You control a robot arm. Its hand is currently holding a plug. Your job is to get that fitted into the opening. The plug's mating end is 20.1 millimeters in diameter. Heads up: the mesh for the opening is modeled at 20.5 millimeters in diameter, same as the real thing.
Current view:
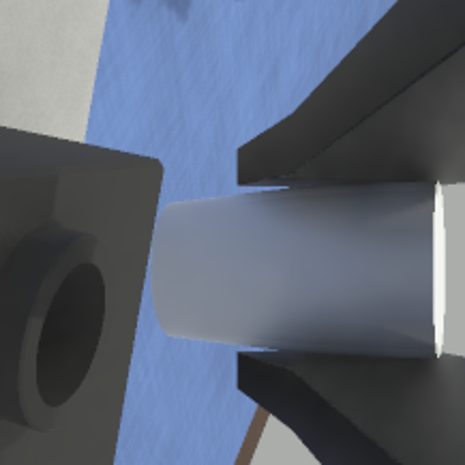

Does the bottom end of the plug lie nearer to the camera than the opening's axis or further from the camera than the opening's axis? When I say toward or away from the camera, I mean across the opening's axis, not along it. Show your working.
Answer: Tip at (173, 269), opening at (72, 334)
Gap along the axis ≈ 14.1 mm
Pushed straight in, it lands at (74, 244)
Its miss has a component of 21.8 px nearer to the camera
Scale that way ≈ 3.0 px/mm
Offset = 21.8 / 3.0 = 7.3 mm
Answer: nearer
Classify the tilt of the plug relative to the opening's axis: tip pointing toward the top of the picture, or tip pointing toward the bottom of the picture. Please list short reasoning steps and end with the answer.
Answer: Tip at (173, 269)
30 mm back along its center line: (414, 269)
If it were straight, that would be at (407, 327)
The difference has a component of 57.7 px toward the top of the picture
At about 8.42 px/mm, that's 57.7 / 8.42 = 6.9 mm
Its tail end leans asin(6.9 / 30) = 13° that way, so its tip points toward the bottom of the picture
Answer: down
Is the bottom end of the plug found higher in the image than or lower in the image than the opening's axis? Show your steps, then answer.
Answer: Tip at (173, 269), opening at (72, 334)
Gap along the axis ≈ 14.1 mm
Pushed straight in, it lands at (74, 244)
Its miss has a component of 87.7 px toward the top of the picture
Scale that way ≈ 7.5 px/mm
Offset = 87.7 / 7.5 = 11.7 mm
Answer: higher
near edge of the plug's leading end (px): (150, 260)
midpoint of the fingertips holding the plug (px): (324, 268)
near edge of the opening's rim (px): (41, 329)
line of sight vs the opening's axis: 67°
